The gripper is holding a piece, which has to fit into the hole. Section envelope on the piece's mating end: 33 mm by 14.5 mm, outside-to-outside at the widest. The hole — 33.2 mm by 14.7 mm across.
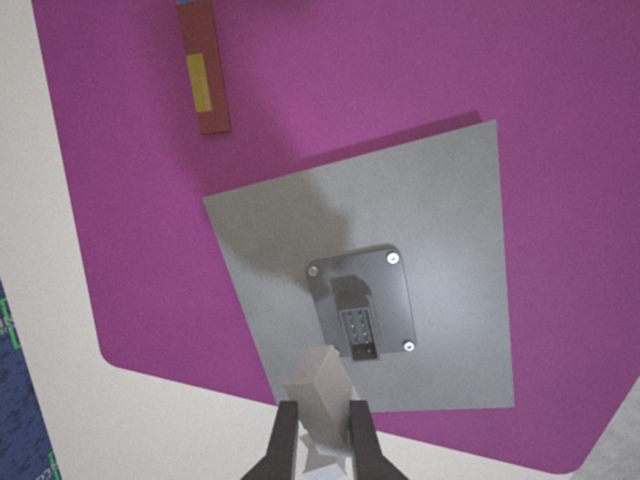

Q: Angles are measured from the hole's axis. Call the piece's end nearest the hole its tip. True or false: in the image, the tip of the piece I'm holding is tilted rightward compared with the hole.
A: True

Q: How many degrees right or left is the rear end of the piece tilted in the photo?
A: 13° left.

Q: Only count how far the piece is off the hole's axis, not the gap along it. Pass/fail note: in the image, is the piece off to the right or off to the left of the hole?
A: Off to the left

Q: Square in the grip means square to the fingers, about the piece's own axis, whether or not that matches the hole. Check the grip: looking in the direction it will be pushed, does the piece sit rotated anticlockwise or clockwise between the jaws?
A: It sits rotated anticlockwise between the jaws.

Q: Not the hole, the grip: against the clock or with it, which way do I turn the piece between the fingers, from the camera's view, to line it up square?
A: with

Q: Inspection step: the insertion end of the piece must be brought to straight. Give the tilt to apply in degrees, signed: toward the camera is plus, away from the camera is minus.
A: -3°

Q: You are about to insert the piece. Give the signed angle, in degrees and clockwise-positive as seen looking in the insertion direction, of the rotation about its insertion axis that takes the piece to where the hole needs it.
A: +13°
